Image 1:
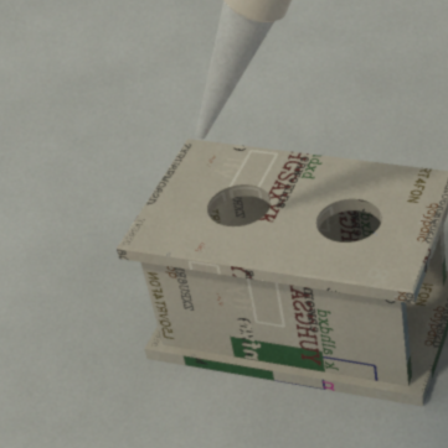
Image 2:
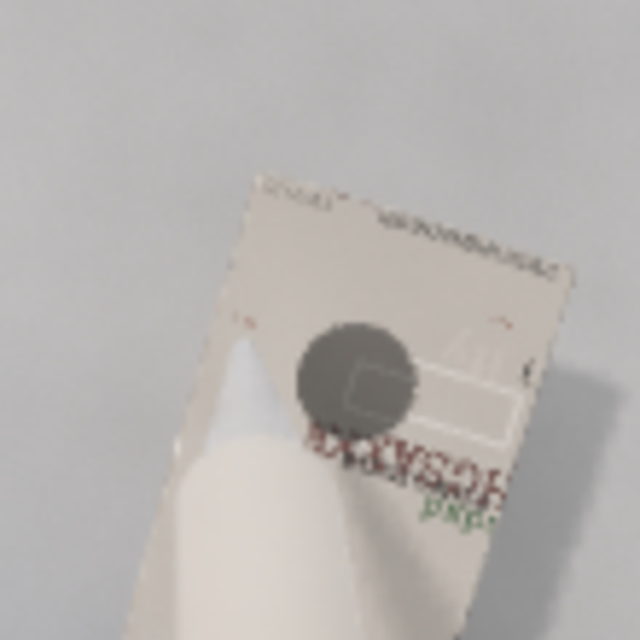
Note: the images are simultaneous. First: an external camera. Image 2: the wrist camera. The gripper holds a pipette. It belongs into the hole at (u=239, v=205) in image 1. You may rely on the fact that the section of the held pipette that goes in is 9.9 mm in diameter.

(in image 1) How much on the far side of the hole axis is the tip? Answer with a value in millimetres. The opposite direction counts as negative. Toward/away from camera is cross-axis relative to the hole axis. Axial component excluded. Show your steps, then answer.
Tip at (200, 135), hole at (239, 205)
Gap along the axis ≈ 28.3 mm
Pushed straight in, it lands at (223, 245)
Its miss has a component of 36.4 px towards the camera
Scale that way ≈ 3.14 px/mm
Offset = 36.4 / 3.14 = 11.6 mm
Answer: -11.6

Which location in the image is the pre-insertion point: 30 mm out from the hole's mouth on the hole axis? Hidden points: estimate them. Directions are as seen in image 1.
(217, 89)

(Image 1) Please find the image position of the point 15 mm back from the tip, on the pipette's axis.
(224, 73)

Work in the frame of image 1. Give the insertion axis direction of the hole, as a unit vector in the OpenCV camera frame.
[0.06, 0.78, 0.62]

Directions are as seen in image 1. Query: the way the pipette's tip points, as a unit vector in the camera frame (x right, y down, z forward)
[-0.38, 0.75, 0.54]

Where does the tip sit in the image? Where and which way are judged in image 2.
(244, 348)

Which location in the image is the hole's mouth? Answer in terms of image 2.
(357, 382)

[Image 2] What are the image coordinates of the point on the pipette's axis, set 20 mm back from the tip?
(252, 442)

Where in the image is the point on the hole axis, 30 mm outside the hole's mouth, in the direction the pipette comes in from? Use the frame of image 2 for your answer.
(378, 371)

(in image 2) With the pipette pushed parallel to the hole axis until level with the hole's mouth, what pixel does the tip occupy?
(245, 362)

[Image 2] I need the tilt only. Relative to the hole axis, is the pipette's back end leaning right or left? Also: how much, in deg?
2 degrees right

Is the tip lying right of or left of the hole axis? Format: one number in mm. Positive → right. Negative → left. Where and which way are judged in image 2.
-12.3

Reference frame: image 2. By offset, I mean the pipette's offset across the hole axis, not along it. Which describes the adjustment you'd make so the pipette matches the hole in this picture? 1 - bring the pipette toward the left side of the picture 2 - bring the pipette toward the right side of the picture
2
